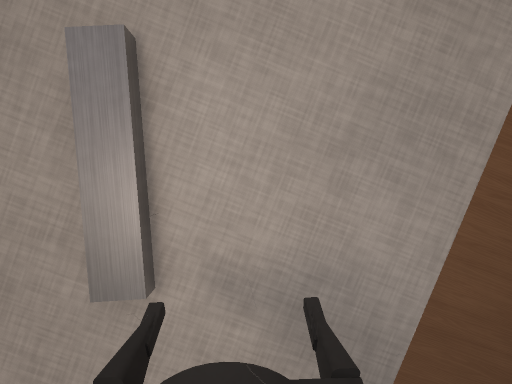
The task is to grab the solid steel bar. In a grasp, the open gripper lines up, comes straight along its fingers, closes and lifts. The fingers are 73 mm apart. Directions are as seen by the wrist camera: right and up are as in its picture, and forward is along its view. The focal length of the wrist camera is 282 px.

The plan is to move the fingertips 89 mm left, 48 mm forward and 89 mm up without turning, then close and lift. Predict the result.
It's held firmly, and lifts cleanly.
